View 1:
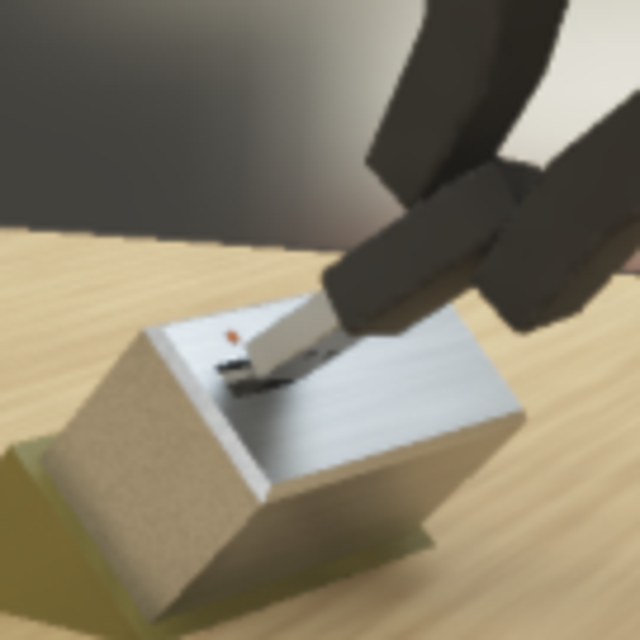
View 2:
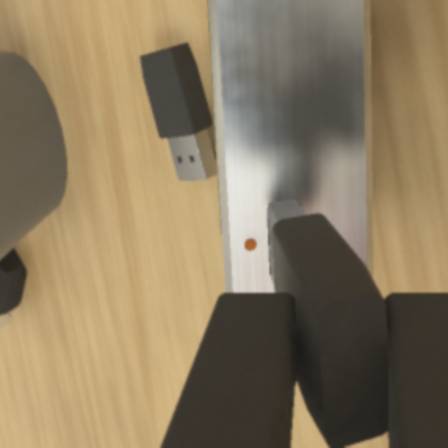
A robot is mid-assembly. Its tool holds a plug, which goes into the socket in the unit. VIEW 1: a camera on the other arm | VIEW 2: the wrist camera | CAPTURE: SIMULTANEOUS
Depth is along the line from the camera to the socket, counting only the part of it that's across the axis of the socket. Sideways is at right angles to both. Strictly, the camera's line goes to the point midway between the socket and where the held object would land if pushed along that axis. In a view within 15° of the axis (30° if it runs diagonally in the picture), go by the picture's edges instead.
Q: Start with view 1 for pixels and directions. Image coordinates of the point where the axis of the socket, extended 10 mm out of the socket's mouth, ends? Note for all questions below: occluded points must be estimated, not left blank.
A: (307, 314)

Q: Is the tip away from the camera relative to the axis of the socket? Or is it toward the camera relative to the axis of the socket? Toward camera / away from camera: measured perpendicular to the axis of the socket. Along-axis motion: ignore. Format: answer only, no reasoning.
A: away

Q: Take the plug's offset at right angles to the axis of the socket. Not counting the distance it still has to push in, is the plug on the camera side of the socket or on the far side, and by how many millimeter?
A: On the far side, 1.4 mm.

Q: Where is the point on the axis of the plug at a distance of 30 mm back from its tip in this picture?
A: (495, 215)

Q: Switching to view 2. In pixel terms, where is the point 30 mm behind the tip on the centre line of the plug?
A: (342, 344)

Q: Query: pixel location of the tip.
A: (283, 238)

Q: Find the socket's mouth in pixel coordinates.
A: (282, 240)

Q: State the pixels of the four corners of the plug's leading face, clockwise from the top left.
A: (267, 202), (295, 197), (299, 275), (271, 280)

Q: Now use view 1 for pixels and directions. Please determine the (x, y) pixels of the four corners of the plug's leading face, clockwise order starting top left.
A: (241, 343), (288, 344), (304, 379), (257, 380)

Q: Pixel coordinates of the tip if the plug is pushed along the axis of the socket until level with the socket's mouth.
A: (264, 372)

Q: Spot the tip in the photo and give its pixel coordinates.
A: (273, 362)

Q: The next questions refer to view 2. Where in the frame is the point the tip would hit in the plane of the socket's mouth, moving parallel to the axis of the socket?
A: (282, 232)

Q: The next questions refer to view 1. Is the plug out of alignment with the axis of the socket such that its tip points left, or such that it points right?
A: left

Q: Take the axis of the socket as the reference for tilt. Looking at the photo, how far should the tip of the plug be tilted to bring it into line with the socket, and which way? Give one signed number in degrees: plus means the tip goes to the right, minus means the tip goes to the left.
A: 15°

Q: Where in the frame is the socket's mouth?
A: (256, 373)

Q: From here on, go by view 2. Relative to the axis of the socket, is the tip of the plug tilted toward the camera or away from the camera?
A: away

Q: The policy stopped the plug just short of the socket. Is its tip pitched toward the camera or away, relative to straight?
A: Its tip is pitched away from the camera.
